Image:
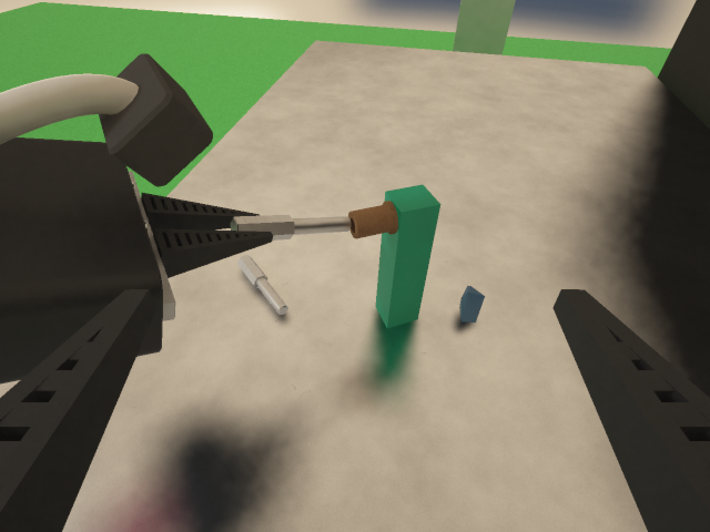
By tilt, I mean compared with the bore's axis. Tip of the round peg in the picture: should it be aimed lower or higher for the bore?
higher
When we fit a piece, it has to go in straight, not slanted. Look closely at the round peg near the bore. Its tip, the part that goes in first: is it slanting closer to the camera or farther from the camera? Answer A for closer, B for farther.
B
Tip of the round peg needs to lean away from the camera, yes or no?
No
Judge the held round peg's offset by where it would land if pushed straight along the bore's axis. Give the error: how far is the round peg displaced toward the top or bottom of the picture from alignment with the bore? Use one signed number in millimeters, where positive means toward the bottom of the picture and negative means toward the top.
-1 mm
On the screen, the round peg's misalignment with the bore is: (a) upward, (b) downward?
(a) upward
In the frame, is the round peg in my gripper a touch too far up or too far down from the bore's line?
up
